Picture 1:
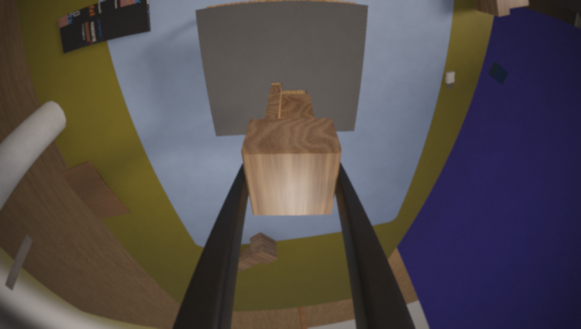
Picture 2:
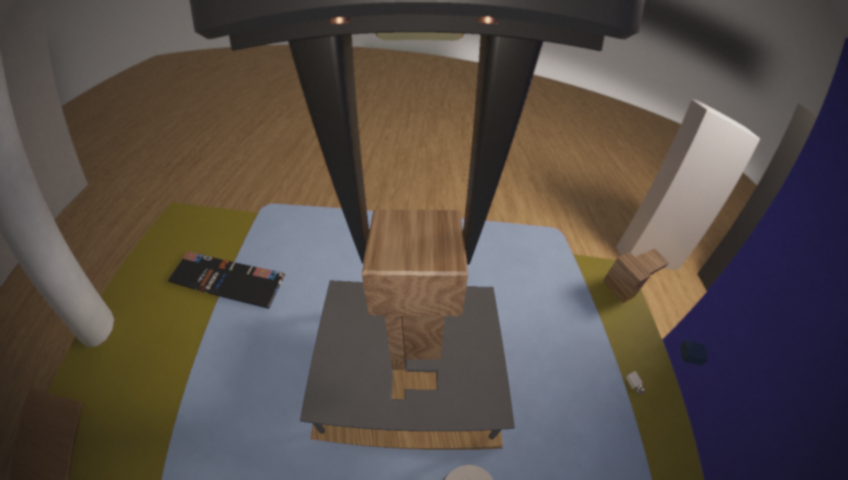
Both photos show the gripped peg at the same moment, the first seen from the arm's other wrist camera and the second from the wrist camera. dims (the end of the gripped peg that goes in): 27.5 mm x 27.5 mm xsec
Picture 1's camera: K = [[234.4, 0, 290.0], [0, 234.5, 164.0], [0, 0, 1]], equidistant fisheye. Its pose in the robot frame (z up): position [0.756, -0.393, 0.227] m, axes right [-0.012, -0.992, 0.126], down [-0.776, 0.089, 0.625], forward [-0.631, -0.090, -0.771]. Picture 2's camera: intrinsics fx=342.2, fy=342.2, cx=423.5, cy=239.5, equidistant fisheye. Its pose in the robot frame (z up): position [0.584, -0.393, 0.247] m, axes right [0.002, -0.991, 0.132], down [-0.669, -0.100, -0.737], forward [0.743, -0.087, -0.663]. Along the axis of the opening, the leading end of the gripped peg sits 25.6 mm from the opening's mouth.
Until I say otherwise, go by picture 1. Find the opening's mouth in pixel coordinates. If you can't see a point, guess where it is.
[289, 98]
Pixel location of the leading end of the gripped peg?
[290, 102]
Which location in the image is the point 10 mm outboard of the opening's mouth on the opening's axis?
[289, 102]
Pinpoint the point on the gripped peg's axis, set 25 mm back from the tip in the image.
[290, 117]
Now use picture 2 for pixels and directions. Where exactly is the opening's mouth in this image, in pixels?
[414, 379]
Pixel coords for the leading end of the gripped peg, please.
[416, 349]
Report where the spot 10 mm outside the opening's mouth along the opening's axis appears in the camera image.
[415, 372]
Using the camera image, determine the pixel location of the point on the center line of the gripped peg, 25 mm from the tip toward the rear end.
[416, 326]
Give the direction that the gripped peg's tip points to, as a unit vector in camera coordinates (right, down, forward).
[-0.01, 0.74, 0.67]
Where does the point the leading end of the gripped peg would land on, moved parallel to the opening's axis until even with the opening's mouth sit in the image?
[415, 368]
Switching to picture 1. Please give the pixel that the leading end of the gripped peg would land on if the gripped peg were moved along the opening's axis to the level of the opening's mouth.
[289, 89]
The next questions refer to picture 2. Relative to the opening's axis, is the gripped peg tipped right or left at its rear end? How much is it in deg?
3° left
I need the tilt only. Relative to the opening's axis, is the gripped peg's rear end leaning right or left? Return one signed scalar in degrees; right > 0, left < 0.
-3
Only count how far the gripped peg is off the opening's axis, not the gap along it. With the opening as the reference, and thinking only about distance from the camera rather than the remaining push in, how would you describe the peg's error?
Further from the camera than the target
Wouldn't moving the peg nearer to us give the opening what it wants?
Yes
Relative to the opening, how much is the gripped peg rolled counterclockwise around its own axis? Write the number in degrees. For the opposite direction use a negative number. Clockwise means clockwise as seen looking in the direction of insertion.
0
